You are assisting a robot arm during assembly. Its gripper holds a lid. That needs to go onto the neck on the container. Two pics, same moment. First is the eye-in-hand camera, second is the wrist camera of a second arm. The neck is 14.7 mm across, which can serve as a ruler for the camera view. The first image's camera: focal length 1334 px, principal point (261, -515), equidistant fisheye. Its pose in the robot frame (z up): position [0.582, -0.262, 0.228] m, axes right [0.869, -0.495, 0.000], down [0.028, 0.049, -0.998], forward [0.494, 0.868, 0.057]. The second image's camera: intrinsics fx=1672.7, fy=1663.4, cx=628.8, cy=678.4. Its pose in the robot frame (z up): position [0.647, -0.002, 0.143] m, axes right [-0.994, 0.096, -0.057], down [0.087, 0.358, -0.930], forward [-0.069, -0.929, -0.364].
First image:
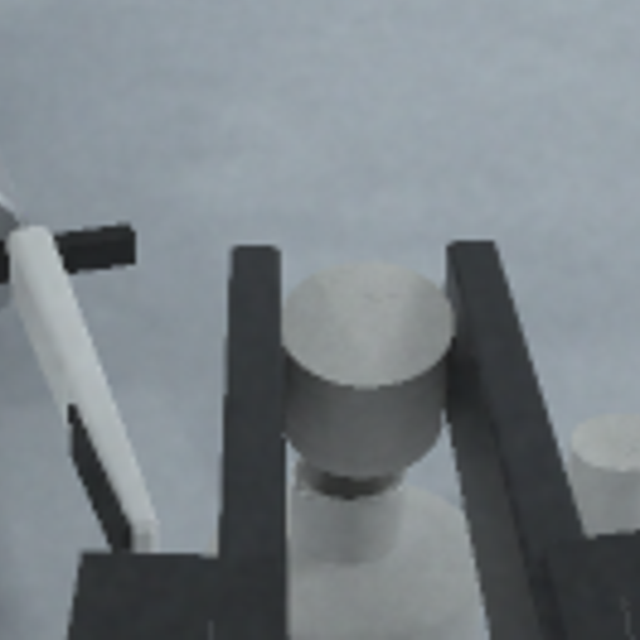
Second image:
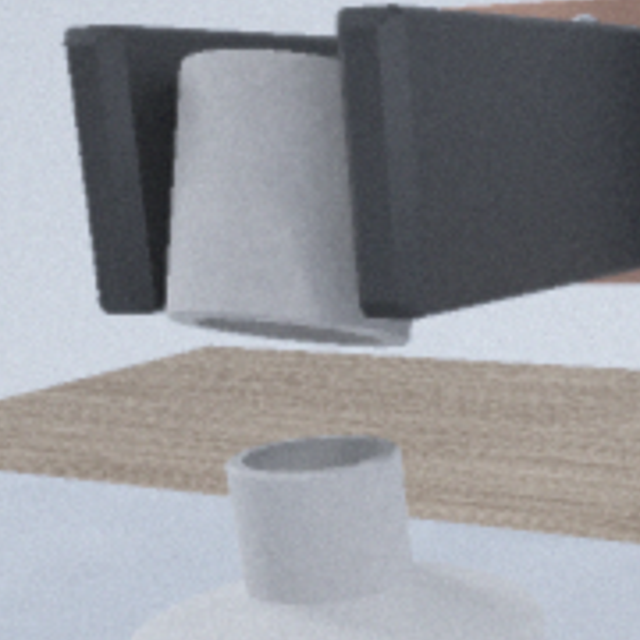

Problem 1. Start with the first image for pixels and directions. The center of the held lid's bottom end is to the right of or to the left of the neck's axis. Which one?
Right

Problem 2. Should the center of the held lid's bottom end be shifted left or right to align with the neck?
Left
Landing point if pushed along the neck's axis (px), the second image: (305, 450)

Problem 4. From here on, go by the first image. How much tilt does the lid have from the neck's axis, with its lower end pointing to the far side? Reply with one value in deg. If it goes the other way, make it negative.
18

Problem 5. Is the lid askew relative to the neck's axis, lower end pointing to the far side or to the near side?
Far side
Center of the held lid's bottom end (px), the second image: (289, 332)
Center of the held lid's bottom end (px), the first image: (362, 416)
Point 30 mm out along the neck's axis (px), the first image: (355, 288)
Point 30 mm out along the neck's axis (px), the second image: (265, 81)
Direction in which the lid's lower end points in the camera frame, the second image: [-0.09, 0.99, 0.10]
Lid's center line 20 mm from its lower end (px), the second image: (306, 87)

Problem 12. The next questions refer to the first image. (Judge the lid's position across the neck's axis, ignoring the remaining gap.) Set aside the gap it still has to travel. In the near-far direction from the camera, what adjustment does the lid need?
Move it farther from the camera.

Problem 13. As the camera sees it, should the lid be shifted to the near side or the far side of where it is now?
the far side
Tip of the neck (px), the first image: (349, 471)
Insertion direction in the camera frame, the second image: [0.06, 0.93, 0.36]
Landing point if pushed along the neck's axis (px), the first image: (360, 475)
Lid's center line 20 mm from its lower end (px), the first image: (366, 322)
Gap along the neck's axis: 10 mm
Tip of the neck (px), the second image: (313, 453)
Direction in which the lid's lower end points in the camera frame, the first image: [0.02, 0.97, 0.25]

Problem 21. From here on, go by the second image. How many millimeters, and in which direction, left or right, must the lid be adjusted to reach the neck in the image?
1 mm, right
